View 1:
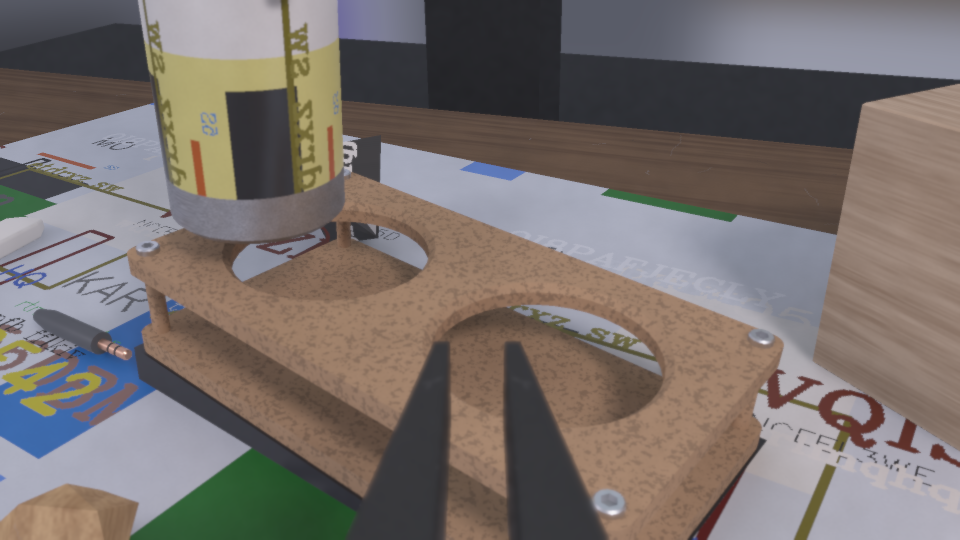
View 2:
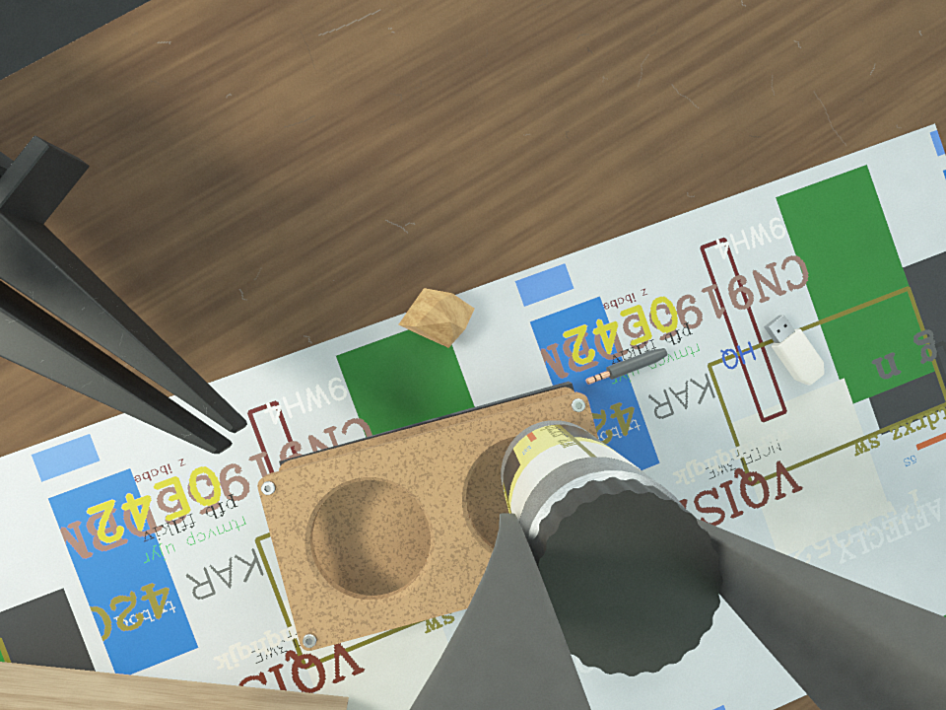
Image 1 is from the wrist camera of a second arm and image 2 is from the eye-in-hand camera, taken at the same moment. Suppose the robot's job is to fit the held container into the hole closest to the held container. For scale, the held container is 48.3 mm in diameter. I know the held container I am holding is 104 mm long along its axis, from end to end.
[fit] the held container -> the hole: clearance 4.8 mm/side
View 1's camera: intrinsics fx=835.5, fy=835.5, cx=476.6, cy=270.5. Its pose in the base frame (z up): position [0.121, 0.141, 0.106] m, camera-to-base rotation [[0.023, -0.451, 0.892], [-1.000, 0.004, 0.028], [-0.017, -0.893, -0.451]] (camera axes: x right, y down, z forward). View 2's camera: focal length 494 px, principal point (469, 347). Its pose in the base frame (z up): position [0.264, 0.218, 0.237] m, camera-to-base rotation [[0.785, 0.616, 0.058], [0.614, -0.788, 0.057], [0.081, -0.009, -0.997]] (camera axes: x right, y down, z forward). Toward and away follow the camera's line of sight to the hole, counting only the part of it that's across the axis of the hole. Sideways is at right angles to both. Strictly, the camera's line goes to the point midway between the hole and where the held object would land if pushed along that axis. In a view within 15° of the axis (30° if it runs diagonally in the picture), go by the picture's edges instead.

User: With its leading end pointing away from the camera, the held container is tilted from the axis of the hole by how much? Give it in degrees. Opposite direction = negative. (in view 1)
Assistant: 0
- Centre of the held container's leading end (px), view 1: (260, 208)
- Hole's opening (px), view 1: (330, 245)
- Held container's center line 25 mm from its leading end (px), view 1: (252, 125)
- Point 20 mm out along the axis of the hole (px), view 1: (327, 183)
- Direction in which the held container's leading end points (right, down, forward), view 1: [-0.04, 0.87, 0.49]
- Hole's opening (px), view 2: (526, 499)
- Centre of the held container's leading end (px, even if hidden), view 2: (553, 472)
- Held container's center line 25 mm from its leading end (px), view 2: (564, 488)
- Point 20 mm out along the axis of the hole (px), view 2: (532, 514)
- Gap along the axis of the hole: 11.9 mm
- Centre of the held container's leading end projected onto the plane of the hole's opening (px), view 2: (549, 465)
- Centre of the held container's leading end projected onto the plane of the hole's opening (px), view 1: (263, 244)
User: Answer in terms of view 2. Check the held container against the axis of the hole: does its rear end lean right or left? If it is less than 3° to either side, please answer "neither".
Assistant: neither
